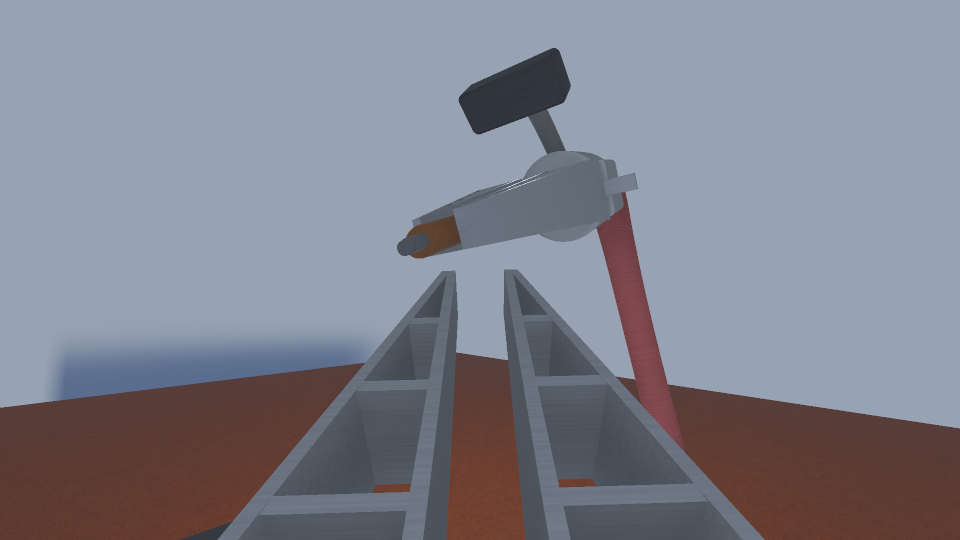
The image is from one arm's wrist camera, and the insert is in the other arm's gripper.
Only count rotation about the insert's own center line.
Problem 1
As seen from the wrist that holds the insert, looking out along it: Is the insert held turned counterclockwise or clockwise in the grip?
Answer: clockwise
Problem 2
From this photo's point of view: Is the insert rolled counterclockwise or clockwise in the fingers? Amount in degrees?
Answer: counterclockwise, 18 degrees
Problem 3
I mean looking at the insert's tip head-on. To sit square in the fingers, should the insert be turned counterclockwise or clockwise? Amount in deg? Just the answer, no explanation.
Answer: clockwise, 18 degrees
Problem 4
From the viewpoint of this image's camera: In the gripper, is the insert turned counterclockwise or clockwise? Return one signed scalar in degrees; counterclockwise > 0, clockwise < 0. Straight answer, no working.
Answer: 18
